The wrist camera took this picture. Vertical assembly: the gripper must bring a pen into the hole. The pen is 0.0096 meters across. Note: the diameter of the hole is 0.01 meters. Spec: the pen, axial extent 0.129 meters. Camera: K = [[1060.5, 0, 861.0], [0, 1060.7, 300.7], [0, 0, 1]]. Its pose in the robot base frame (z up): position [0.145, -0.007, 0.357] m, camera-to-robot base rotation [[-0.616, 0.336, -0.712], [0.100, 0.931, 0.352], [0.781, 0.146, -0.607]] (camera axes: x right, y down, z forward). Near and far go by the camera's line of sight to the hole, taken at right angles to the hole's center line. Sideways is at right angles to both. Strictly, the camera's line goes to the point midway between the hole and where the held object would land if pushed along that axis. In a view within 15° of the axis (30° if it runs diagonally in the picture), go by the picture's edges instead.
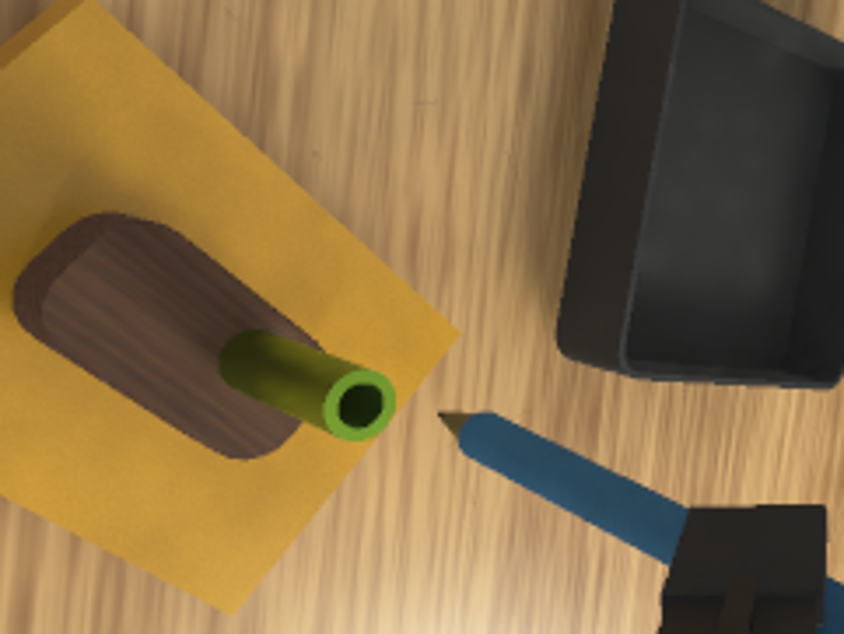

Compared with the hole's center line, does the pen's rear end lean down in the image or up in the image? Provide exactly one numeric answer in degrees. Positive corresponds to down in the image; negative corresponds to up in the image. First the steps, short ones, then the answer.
Leading end at (439, 413)
50 mm back along its center line: (595, 493)
If it were straight, that would be at (594, 473)
The difference has a component of 18.4 px down in the image
At about 5.94 px/mm, that's 18.4 / 5.94 = 3.1 mm
Its rear end leans asin(3.1 / 50) = 4° that way, so its leading end points up in the image
So: 4
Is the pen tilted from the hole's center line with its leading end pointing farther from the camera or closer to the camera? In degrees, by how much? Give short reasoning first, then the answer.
Leading end at (439, 413)
50 mm back along its center line: (595, 493)
If it were straight, that would be at (594, 473)
The difference has a component of 9.3 px farther from the camera
At about 4.34 px/mm, that's 9.3 / 4.34 = 2.1 mm
Its rear end leans asin(2.1 / 50) = 2° that way, so its leading end points closer to the camera
So: closer, 2°
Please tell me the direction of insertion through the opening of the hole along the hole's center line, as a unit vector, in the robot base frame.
[0.00, 0.00, -1.00]
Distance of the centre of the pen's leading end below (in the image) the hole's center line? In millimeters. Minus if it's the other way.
-4.5
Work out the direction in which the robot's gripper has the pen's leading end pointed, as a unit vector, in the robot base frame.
[-0.01, -0.07, -1.00]
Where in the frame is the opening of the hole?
(361, 405)
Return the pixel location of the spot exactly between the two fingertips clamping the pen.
(759, 567)
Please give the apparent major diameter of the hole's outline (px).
50 px
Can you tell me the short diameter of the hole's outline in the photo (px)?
42 px
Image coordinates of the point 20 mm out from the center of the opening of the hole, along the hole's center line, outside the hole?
(410, 426)
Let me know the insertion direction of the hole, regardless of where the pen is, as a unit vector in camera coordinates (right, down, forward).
[-0.78, -0.15, 0.61]
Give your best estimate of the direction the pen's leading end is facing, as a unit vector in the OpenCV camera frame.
[-0.78, -0.22, 0.59]
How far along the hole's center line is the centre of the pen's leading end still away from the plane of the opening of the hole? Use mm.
24.4 mm
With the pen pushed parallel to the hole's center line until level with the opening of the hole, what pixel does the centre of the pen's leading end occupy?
(378, 389)
